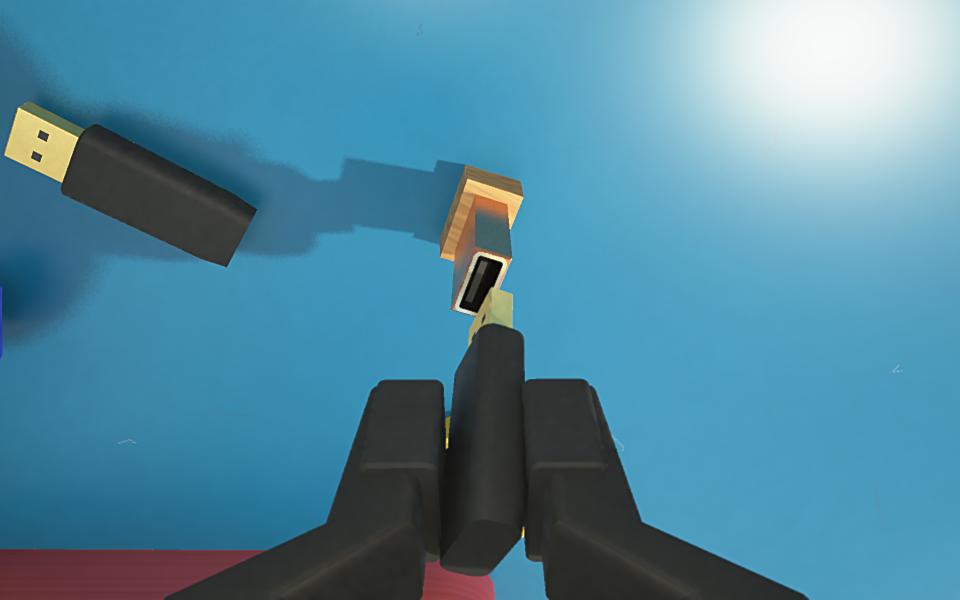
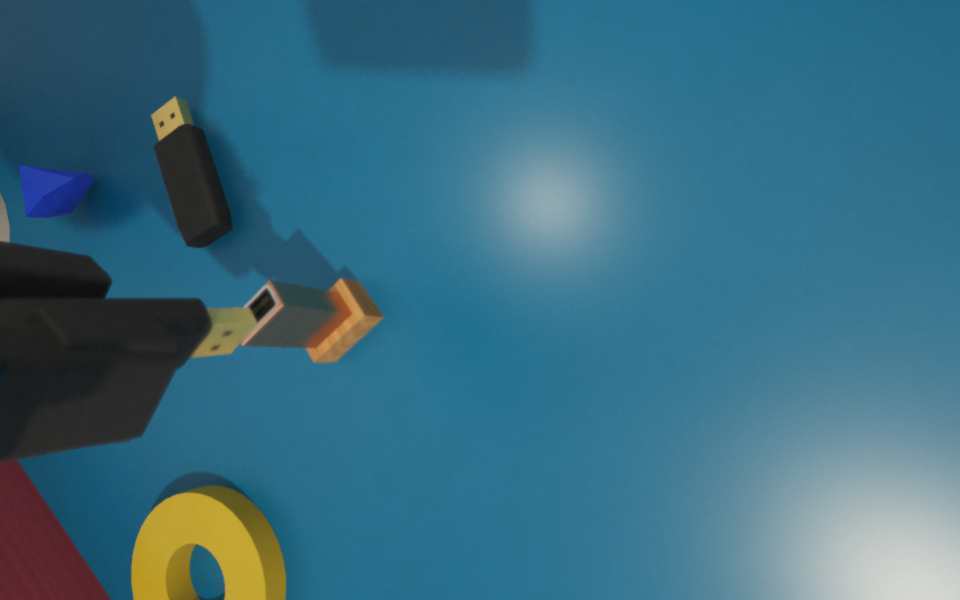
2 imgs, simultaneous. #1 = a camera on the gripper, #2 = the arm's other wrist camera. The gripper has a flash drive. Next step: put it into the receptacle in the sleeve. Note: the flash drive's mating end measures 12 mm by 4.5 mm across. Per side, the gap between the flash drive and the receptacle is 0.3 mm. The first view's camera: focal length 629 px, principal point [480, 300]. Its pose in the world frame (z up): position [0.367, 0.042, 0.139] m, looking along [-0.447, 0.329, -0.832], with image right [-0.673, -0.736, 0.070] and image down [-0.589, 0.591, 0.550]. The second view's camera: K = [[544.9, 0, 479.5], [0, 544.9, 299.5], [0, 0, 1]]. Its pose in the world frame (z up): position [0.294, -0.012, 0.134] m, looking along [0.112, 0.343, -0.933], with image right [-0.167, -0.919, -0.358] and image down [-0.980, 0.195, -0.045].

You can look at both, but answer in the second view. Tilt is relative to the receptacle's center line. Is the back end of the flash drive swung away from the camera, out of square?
Yes
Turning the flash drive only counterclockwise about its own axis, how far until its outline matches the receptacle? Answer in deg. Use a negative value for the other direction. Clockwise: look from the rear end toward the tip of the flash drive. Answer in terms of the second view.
+2
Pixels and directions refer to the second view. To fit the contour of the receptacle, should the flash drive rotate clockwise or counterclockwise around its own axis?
counterclockwise
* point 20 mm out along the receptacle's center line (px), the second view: [176, 304]
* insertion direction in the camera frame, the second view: [0.40, 0.10, 0.91]
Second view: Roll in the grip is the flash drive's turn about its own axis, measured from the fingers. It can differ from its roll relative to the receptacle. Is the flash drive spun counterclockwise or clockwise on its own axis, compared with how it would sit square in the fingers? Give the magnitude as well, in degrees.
22 degrees clockwise
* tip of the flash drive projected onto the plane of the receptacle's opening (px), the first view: [490, 302]
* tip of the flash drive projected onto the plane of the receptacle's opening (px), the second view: [251, 331]
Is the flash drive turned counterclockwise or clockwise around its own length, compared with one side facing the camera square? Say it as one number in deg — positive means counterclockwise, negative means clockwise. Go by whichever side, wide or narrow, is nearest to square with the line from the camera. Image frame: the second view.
+34
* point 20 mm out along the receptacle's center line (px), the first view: [480, 346]
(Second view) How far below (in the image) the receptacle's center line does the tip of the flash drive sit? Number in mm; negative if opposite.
+4.4
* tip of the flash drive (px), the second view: [240, 330]
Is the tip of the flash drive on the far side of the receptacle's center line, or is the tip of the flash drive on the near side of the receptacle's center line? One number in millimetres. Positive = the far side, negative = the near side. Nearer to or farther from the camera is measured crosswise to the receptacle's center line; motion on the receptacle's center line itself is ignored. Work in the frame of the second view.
+0.2
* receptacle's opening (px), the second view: [254, 312]
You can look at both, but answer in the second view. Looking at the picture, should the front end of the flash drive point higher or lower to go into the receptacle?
lower
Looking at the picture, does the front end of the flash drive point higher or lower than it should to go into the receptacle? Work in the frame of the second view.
higher
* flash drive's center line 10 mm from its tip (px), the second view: [198, 333]
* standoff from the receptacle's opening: 3.3 mm
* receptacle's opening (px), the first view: [480, 285]
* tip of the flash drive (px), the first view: [490, 311]
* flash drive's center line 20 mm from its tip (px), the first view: [486, 389]
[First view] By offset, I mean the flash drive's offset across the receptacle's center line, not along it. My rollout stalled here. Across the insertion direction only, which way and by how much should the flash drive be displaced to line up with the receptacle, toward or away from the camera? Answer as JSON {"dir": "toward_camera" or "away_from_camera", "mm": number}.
{"dir": "toward_camera", "mm": 3.9}
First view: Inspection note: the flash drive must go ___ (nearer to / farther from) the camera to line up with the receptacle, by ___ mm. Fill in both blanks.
Nearer to, 3.9 mm
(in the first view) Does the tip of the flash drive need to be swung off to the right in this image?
No.
